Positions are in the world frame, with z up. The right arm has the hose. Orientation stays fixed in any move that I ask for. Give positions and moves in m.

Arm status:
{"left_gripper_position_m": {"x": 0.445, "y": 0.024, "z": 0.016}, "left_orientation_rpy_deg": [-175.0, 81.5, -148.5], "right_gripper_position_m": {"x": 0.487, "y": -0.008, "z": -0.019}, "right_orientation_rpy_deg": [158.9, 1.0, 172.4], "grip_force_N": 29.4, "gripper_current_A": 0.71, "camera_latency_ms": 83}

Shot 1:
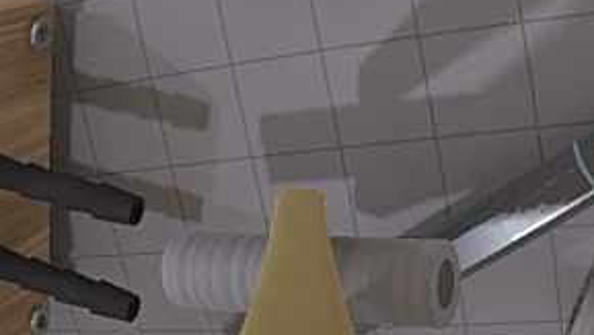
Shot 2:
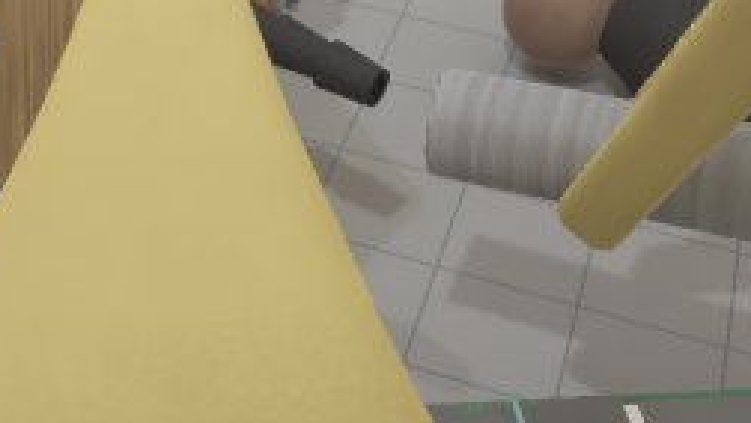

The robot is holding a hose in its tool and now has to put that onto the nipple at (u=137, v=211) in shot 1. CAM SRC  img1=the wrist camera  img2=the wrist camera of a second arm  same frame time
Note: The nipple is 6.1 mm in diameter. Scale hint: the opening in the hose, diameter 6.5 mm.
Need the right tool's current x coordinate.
0.487
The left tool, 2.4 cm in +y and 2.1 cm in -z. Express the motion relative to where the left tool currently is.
{"x": 0.000, "y": 0.024, "z": -0.021}
